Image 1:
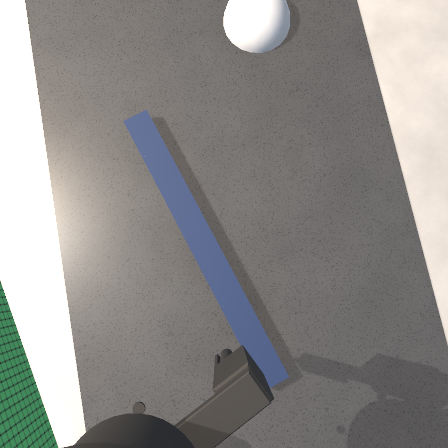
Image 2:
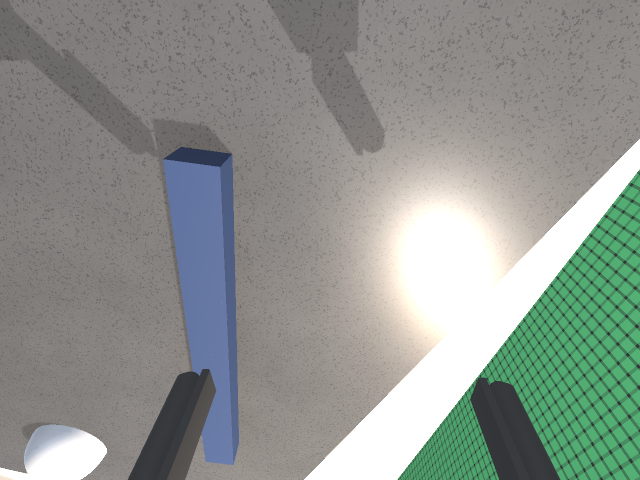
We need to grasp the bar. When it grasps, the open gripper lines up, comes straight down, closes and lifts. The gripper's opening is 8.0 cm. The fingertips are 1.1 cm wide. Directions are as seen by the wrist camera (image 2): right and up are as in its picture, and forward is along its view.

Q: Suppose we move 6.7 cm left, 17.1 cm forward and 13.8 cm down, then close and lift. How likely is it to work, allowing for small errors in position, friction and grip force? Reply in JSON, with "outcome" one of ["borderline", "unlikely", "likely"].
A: {"outcome": "unlikely"}

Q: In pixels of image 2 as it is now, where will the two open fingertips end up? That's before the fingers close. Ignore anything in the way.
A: [200, 455] and [294, 459]

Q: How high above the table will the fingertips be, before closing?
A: 0.9 cm
